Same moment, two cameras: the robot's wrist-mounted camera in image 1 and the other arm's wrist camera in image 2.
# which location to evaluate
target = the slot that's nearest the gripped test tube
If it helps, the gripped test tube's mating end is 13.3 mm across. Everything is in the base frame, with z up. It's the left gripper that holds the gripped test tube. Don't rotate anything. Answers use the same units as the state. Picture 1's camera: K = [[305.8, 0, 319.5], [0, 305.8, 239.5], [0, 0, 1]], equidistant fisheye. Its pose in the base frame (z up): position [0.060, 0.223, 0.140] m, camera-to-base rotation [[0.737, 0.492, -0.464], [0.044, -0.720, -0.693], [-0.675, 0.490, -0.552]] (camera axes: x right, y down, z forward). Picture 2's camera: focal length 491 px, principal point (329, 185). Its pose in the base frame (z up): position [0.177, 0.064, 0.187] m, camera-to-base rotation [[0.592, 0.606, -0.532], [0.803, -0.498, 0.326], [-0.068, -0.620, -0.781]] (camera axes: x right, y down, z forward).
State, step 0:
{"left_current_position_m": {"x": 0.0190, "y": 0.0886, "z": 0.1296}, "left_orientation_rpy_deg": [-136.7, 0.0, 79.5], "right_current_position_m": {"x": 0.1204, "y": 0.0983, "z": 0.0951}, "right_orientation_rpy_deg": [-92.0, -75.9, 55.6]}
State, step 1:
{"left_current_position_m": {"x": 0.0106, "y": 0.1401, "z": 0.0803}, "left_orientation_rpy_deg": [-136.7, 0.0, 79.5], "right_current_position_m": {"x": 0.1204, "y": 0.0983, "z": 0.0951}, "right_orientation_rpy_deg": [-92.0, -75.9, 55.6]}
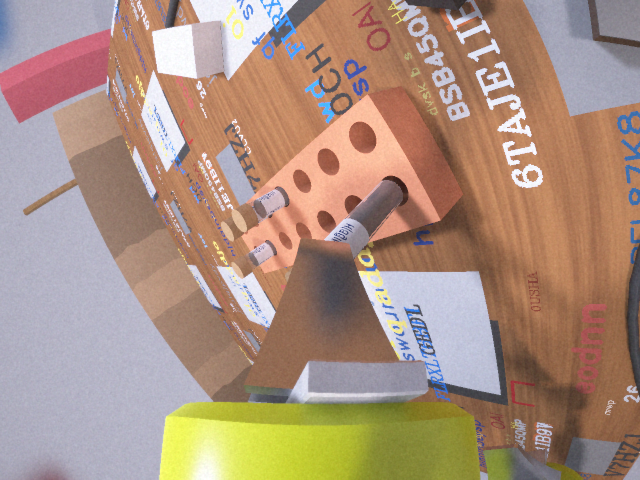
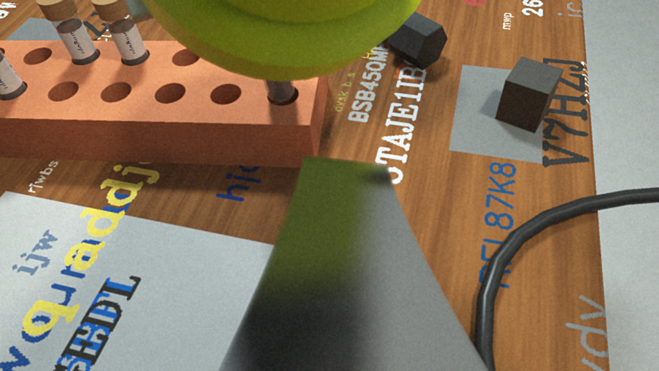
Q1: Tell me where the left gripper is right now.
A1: {"x": 0.0106, "y": 0.1401, "z": 0.0803}
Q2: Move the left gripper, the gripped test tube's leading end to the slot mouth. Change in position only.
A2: {"x": 0.0009, "y": 0.0002, "z": -0.0010}
